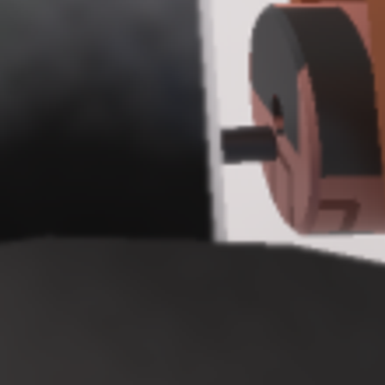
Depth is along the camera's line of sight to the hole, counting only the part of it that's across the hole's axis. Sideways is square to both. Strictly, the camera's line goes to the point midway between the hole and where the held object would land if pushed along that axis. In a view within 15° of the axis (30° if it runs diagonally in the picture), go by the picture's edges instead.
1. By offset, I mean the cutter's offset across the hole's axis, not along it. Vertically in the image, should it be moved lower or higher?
Higher
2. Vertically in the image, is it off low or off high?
Low
